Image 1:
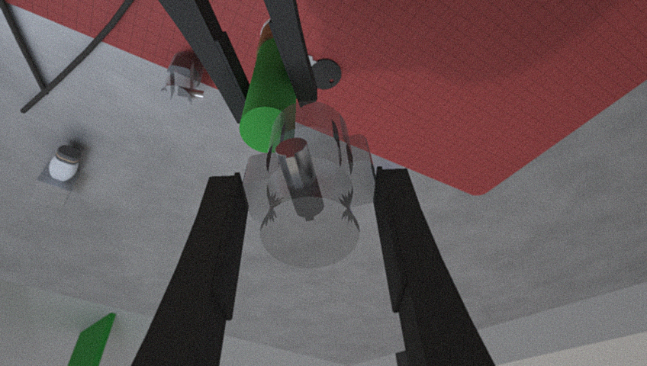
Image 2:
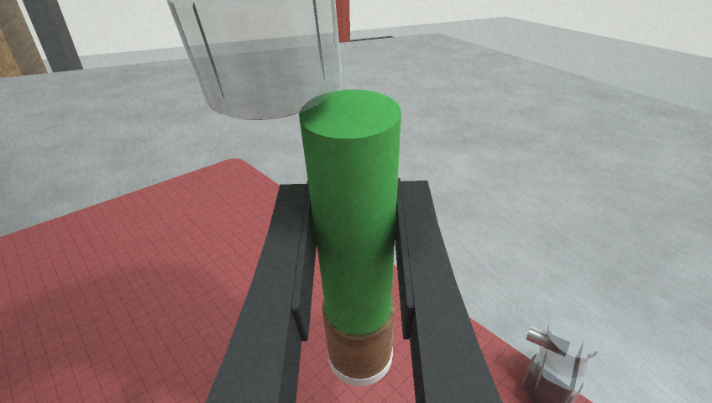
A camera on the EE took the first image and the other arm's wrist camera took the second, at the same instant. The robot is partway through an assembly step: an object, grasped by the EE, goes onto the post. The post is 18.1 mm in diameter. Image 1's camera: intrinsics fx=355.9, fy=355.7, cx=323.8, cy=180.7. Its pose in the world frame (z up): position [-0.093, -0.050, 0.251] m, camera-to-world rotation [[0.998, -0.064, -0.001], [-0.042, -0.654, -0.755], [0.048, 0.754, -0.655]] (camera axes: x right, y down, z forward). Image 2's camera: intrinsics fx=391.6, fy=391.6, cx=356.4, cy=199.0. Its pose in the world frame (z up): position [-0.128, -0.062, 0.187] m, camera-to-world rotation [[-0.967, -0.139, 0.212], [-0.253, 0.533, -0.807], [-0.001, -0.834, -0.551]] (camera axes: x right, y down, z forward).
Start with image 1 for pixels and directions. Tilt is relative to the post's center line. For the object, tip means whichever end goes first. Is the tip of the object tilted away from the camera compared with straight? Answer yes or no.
yes
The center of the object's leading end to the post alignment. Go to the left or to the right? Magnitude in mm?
left, 13.8 mm
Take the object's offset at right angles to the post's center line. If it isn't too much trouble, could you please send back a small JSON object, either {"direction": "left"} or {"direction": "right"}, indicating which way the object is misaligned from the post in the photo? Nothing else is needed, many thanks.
{"direction": "right"}
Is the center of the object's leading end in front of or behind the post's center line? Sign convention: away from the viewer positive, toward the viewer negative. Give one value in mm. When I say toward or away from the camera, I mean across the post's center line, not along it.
-2.4
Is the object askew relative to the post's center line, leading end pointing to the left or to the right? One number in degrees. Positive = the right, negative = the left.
1
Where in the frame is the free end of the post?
x=267, y=131
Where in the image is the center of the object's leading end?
x=309, y=136
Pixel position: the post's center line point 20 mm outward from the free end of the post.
x=261, y=170
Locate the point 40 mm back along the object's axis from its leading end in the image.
x=310, y=222
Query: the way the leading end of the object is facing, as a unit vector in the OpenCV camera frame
[-0.03, -0.59, 0.80]
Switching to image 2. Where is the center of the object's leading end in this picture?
x=273, y=81
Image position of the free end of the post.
x=350, y=111
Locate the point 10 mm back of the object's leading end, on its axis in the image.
x=260, y=24
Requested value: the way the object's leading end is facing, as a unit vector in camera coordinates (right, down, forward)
[0.05, 0.70, 0.72]
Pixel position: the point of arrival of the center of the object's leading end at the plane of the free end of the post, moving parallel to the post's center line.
x=277, y=104
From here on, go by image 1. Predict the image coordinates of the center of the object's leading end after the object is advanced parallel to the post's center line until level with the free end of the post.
x=309, y=128
